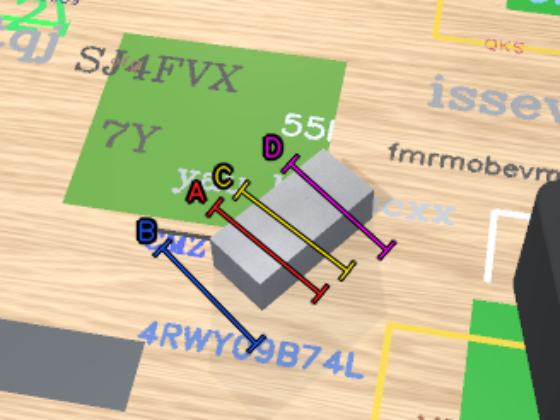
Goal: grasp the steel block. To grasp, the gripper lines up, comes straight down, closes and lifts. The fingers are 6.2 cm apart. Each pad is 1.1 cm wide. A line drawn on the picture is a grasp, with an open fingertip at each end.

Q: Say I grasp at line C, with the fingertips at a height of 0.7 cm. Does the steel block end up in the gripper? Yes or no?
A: Yes
